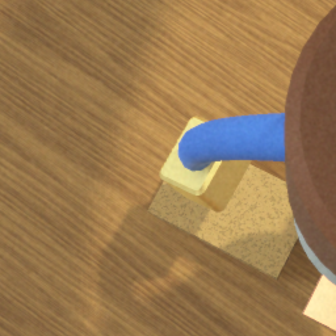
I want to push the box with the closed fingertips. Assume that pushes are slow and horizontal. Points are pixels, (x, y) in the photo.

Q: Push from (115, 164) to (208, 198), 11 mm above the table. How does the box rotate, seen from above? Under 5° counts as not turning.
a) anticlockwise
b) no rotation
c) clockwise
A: b

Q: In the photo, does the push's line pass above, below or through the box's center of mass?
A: Through it

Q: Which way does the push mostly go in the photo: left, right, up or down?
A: right
